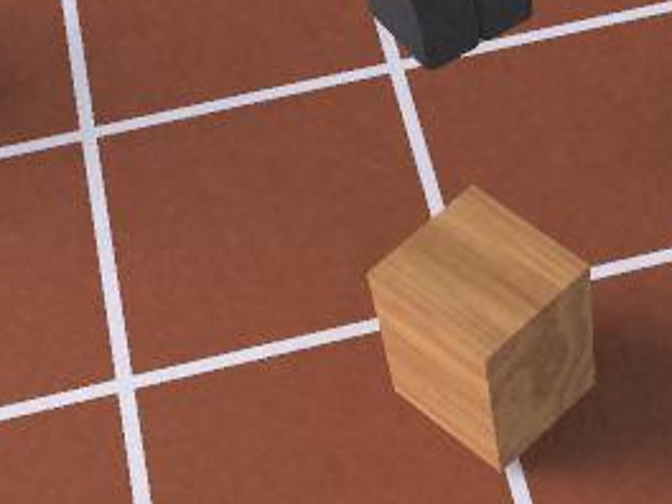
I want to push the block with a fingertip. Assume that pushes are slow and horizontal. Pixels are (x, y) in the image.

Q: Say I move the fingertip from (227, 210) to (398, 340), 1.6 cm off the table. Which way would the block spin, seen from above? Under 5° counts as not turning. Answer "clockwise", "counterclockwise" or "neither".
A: counterclockwise
